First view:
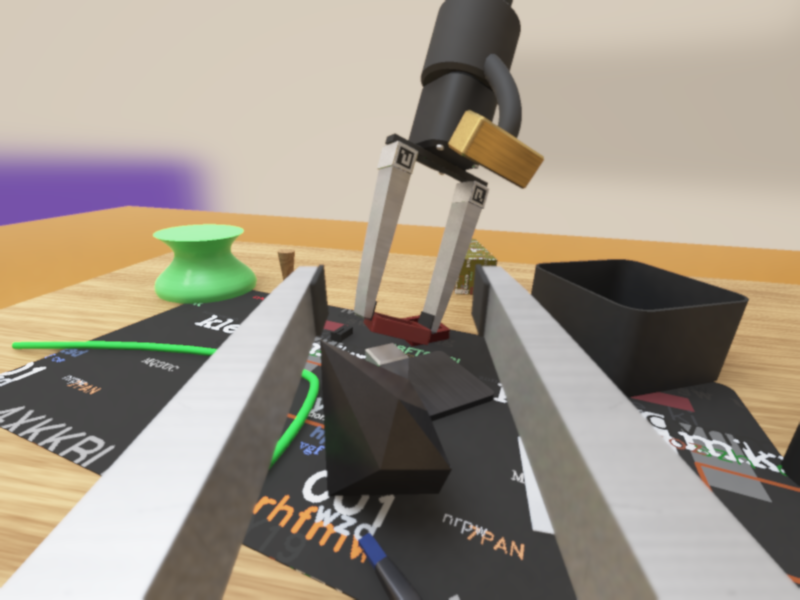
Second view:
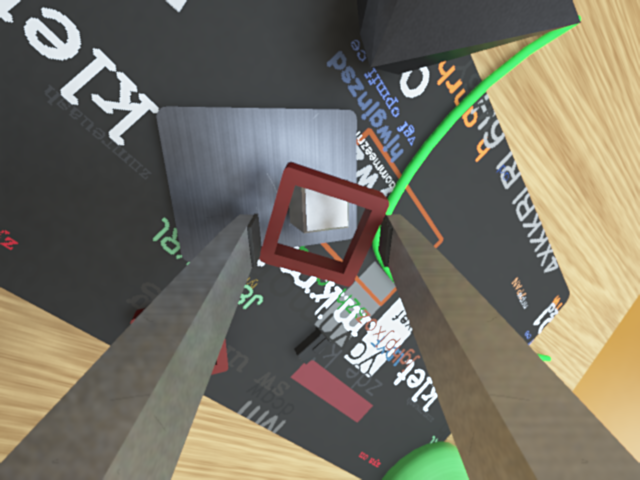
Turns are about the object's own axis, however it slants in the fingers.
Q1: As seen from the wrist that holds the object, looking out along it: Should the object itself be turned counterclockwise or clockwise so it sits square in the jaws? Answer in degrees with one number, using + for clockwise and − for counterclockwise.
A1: -19
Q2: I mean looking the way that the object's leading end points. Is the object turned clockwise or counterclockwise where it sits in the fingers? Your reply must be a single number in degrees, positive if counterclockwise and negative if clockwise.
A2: -19
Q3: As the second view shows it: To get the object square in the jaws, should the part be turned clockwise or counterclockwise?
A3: Counterclockwise
